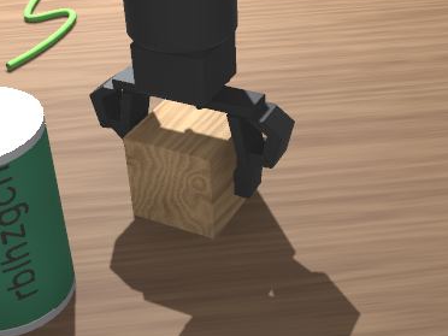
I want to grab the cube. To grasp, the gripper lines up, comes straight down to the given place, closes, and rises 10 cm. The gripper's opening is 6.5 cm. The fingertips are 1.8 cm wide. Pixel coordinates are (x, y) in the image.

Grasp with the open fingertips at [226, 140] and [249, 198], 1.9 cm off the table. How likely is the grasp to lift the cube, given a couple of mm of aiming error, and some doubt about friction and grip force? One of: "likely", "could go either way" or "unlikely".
unlikely
